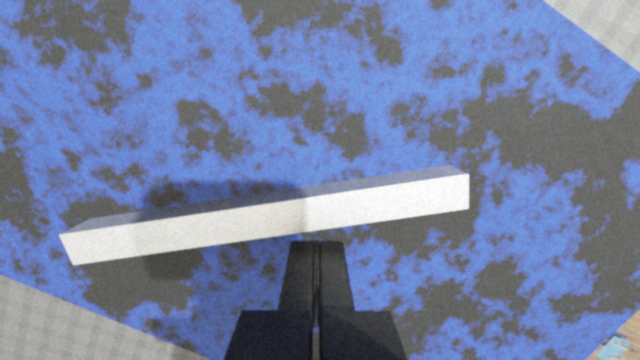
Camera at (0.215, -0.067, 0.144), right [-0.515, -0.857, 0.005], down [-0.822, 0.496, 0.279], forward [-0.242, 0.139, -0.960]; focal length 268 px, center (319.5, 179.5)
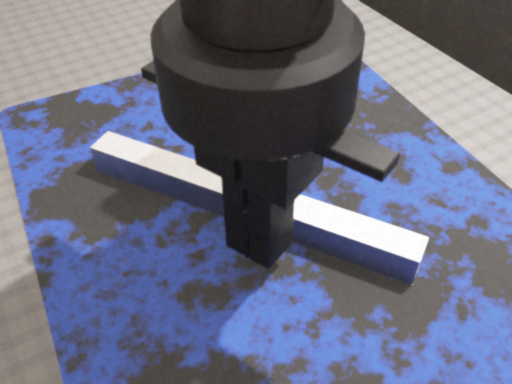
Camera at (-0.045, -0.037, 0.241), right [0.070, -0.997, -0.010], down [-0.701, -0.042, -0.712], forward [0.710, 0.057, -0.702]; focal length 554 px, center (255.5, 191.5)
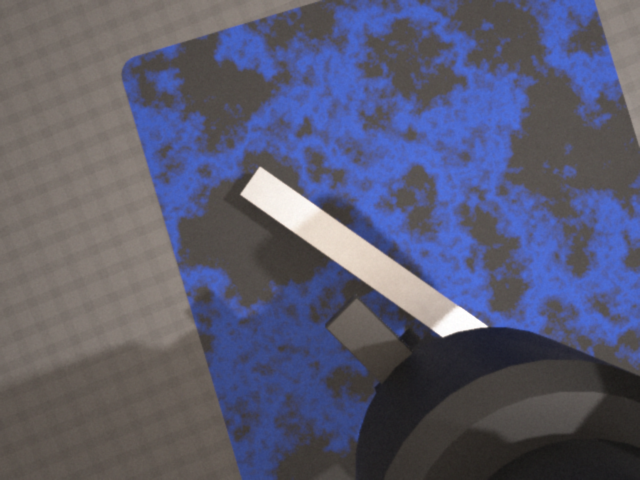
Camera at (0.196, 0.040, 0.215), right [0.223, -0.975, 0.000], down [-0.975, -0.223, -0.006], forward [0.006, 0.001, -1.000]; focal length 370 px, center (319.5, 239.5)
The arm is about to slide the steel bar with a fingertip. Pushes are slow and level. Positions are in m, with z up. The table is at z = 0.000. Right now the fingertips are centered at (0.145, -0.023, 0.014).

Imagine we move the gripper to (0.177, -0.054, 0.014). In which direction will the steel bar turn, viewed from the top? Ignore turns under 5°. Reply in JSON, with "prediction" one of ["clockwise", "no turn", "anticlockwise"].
{"prediction": "anticlockwise"}

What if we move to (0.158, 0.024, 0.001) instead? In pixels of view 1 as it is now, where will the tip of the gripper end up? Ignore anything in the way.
(239, 265)
